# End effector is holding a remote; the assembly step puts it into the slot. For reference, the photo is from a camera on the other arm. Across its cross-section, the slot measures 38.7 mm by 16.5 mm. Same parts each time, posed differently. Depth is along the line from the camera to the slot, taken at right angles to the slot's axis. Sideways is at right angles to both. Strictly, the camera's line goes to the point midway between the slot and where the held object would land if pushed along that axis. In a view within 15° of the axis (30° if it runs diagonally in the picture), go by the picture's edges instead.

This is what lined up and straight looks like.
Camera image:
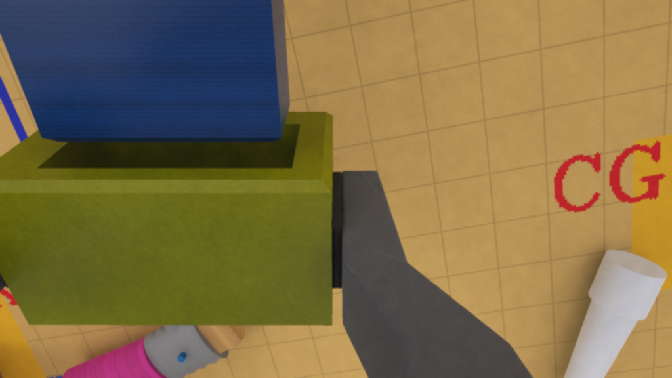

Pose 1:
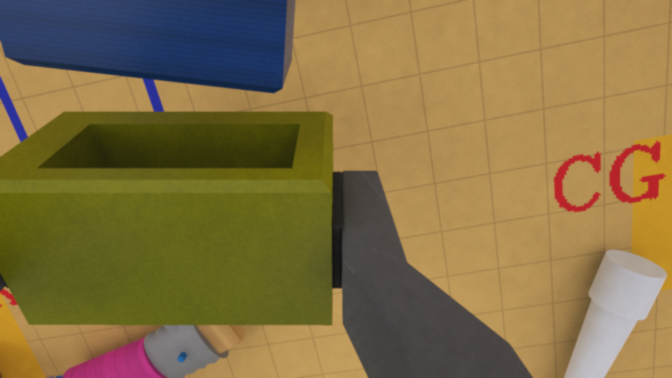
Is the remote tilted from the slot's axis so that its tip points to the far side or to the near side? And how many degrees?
3° to the far side

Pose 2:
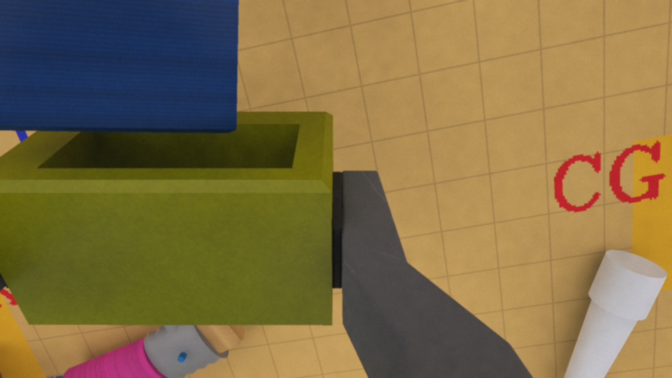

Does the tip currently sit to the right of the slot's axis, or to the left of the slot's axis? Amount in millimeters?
8 mm left

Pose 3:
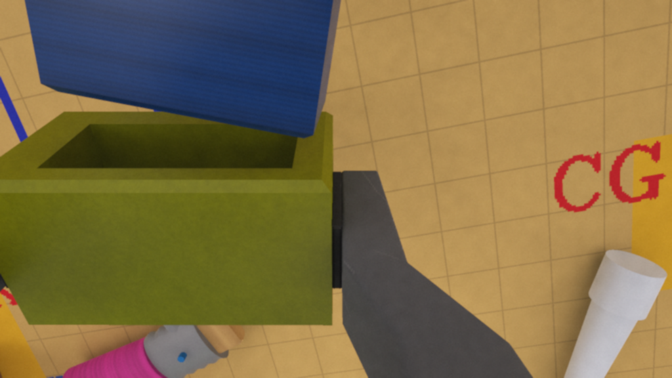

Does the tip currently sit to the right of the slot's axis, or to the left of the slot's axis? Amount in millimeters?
3 mm right

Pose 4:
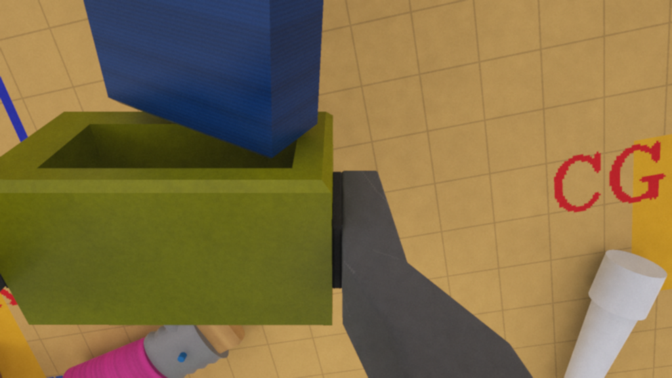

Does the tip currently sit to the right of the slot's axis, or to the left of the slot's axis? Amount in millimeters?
6 mm right

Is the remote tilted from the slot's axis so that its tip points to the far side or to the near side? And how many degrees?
5° to the far side

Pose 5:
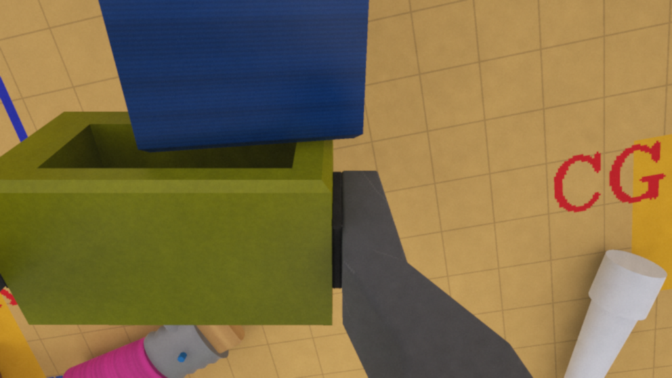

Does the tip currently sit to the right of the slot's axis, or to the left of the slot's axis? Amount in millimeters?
12 mm right

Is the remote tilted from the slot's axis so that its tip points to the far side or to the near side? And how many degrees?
0°

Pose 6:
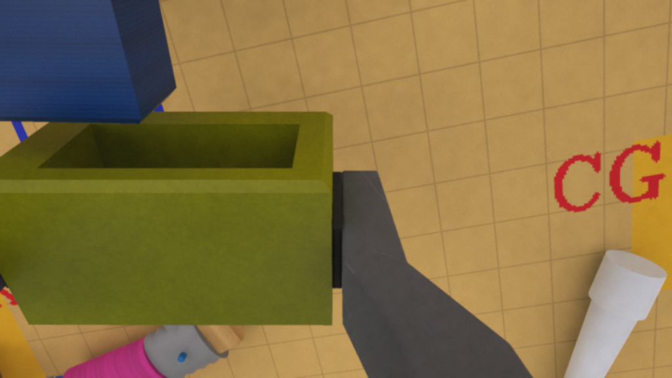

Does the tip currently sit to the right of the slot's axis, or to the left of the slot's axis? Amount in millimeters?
17 mm left

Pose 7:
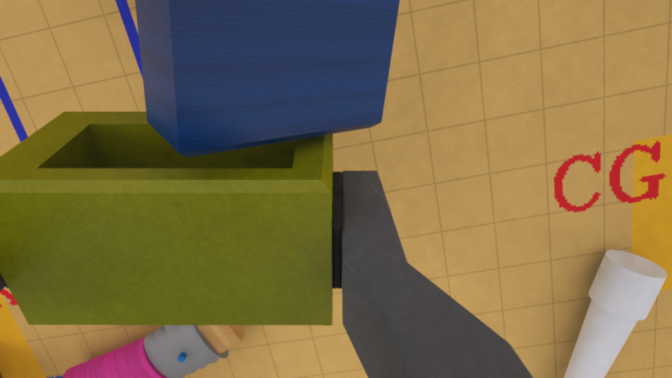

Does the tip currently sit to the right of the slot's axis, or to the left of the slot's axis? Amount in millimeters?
15 mm right

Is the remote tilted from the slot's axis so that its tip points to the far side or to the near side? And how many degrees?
4° to the near side
